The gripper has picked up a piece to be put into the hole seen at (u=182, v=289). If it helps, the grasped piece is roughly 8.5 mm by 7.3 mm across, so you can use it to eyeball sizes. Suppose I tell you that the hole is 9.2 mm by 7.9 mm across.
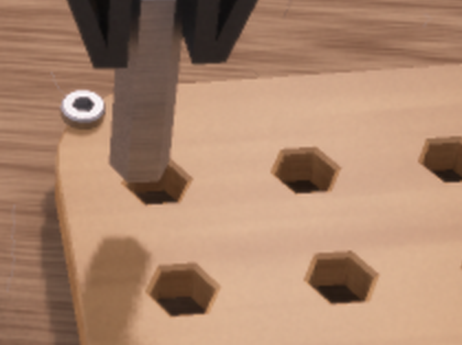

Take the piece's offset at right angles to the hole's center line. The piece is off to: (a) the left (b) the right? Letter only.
a

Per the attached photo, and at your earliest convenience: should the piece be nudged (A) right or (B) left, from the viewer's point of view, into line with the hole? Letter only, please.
A

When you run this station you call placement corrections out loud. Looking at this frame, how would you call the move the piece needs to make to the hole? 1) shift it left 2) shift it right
2

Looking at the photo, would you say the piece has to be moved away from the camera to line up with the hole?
No

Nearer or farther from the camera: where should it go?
nearer
